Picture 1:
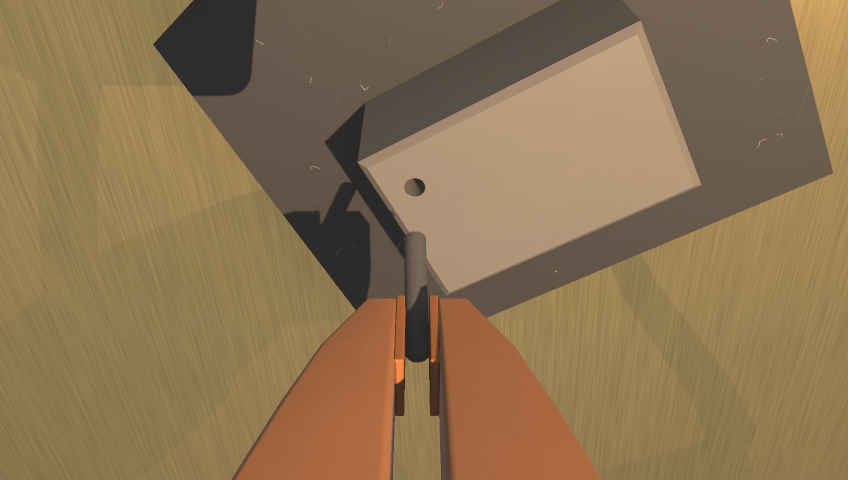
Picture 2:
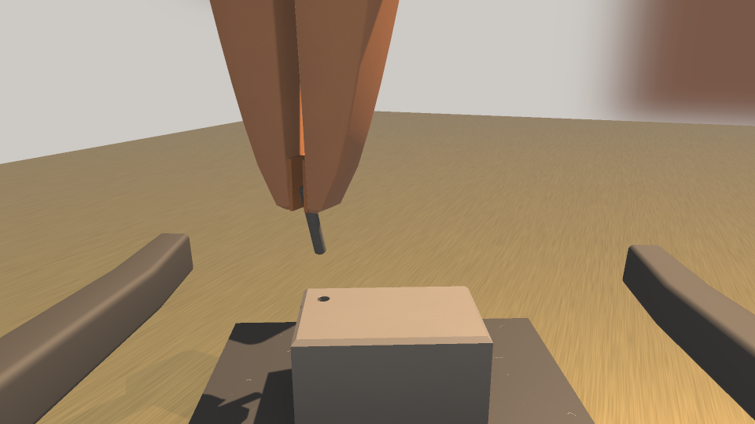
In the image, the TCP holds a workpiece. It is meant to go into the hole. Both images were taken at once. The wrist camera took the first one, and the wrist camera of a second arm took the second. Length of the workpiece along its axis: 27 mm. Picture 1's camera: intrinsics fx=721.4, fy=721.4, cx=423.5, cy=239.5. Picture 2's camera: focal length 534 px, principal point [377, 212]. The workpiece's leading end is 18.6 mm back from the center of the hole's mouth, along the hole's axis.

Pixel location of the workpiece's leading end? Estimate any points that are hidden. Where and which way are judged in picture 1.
[414, 236]
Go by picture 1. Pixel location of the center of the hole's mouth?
[414, 187]
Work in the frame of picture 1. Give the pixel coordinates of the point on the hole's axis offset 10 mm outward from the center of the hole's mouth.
[414, 211]
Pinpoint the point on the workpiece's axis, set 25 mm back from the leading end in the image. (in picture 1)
[417, 346]
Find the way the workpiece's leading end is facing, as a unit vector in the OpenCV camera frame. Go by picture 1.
[-0.03, -0.78, 0.62]
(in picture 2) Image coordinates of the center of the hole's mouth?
[323, 298]
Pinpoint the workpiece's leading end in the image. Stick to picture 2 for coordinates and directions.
[320, 251]
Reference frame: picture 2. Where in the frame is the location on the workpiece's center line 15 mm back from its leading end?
[312, 217]
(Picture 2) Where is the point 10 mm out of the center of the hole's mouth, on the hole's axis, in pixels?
[322, 273]
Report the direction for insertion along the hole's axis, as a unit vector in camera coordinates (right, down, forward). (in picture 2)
[0.00, 0.96, 0.28]
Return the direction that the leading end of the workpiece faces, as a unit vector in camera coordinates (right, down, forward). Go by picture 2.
[0.13, 0.83, 0.54]
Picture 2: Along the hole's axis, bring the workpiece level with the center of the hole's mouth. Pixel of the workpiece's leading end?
[322, 299]
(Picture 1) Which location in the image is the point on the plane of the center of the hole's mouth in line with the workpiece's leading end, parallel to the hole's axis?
[414, 189]
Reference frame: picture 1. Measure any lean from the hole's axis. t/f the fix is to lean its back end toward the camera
true
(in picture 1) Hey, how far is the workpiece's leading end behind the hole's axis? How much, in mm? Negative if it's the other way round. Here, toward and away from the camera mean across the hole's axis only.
1
